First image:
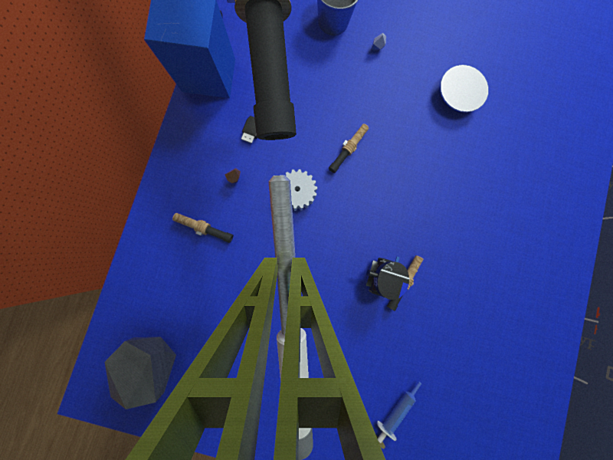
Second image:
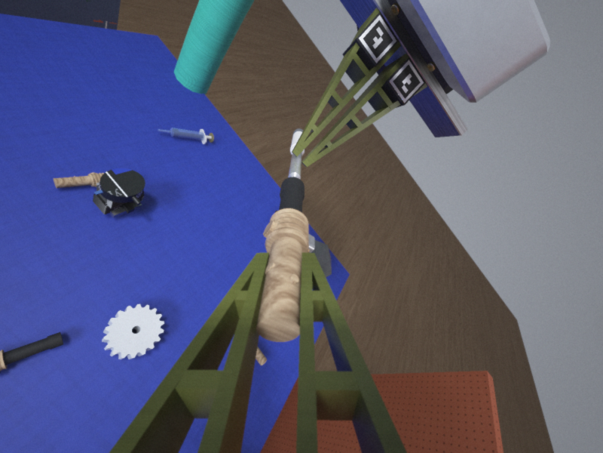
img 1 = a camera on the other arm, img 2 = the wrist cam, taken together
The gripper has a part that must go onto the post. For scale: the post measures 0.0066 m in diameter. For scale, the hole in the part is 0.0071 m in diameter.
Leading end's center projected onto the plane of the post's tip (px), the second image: (293, 179)
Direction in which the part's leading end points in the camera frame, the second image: [0.02, -0.58, 0.81]
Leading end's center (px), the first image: (276, 136)
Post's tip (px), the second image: (294, 179)
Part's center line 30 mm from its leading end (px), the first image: (264, 16)
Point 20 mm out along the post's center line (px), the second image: (292, 196)
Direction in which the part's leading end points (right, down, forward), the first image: [0.09, 0.98, 0.20]
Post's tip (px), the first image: (278, 175)
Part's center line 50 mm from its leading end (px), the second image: (285, 259)
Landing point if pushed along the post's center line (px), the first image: (279, 175)
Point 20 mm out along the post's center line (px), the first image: (273, 101)
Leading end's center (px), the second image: (292, 187)

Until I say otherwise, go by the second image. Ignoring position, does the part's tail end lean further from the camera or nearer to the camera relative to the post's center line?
Further
